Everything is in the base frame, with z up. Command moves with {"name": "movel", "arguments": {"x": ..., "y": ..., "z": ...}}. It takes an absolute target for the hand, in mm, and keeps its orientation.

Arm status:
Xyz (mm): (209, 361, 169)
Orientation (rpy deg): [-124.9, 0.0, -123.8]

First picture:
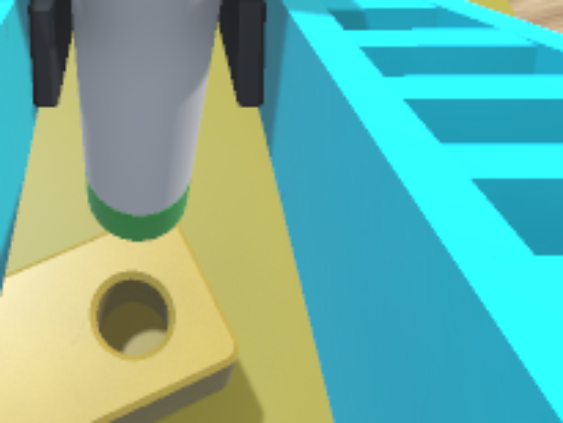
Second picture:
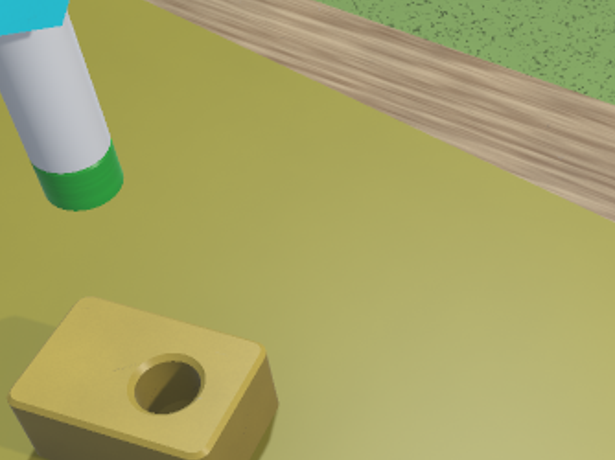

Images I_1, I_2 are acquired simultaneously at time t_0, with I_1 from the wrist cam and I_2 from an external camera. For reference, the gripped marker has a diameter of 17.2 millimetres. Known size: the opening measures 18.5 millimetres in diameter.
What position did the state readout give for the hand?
(209, 361, 169)

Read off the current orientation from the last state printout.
[-124.9, 0.0, -123.8]
